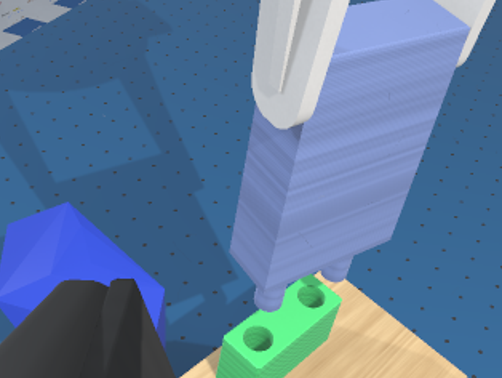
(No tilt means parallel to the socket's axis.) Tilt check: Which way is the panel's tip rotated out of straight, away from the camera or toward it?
The tip is rotated 2° toward the camera.

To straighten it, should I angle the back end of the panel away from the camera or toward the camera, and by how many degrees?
Toward the camera, 2 degrees

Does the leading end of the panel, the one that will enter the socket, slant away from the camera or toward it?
toward

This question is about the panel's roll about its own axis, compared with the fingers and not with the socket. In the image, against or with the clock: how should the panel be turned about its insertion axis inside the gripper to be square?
against the clock

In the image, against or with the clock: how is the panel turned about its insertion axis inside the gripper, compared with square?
with the clock

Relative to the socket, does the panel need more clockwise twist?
No.

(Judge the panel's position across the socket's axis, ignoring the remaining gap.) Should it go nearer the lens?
Yes

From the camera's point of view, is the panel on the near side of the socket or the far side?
The far side.

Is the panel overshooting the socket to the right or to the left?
right
